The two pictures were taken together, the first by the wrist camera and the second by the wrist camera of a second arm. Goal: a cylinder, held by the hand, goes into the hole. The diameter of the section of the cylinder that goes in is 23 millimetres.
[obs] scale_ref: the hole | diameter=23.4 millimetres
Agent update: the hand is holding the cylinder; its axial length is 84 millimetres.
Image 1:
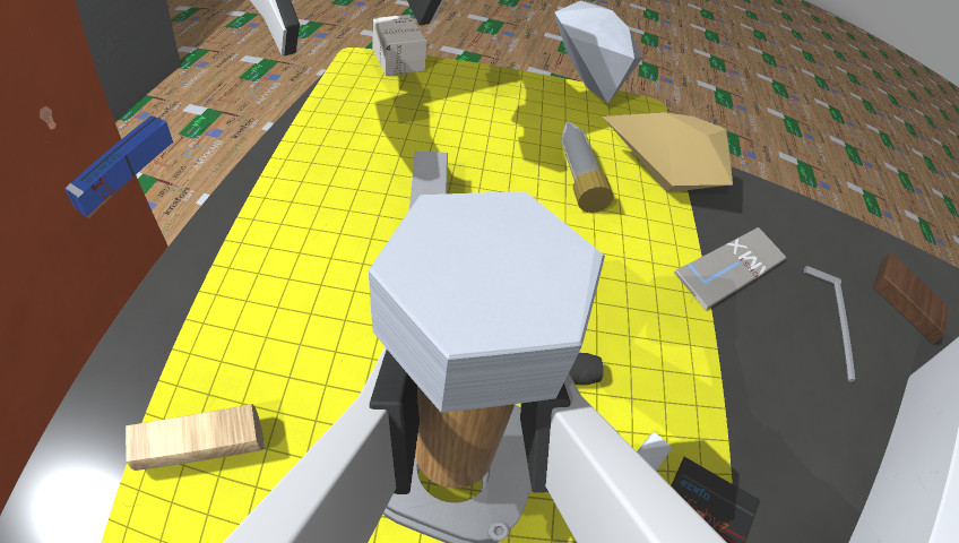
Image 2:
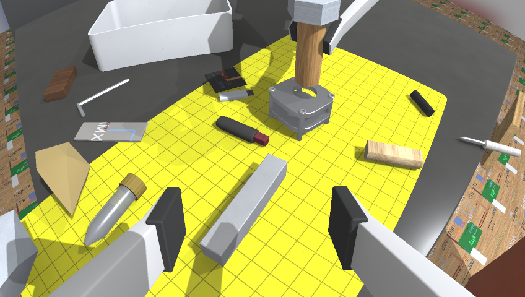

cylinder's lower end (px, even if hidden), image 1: [453, 453]
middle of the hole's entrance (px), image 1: [453, 467]
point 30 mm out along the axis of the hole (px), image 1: [462, 436]
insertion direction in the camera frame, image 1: [-0.12, 0.61, 0.79]
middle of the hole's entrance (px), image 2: [304, 91]
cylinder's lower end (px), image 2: [306, 80]
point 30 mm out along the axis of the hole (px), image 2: [308, 64]
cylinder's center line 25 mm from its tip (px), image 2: [308, 58]
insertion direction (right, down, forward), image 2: [-0.01, 0.68, 0.73]
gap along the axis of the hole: 12.8 mm
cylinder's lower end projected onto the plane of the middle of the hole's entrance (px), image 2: [305, 92]
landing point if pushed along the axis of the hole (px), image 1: [450, 465]
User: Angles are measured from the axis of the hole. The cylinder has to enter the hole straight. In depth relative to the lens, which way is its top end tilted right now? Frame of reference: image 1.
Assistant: Away from the lens
